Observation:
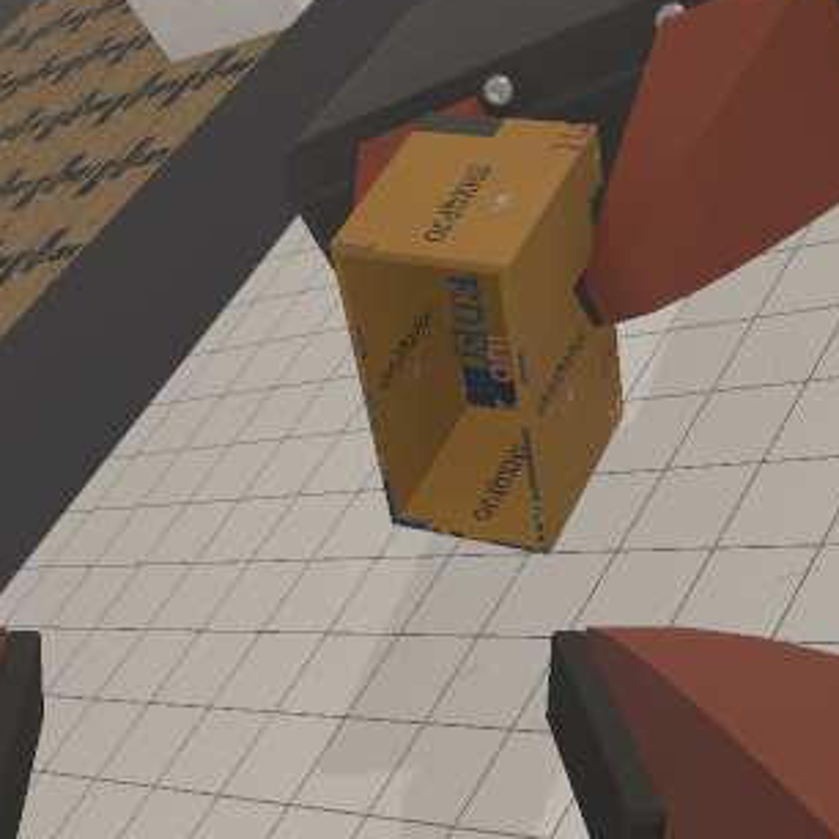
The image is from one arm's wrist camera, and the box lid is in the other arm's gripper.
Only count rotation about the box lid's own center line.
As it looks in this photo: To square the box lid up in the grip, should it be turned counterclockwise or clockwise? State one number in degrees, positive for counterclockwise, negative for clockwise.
24
